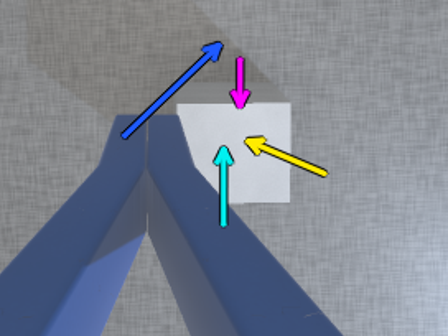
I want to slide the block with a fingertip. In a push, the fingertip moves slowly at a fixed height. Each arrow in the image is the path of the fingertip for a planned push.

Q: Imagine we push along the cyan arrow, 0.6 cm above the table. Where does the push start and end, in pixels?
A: From (223, 224) to (223, 149)

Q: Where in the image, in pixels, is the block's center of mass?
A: (228, 138)

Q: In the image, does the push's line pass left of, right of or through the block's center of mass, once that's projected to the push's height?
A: Through it

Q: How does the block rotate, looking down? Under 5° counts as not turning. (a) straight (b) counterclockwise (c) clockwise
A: a
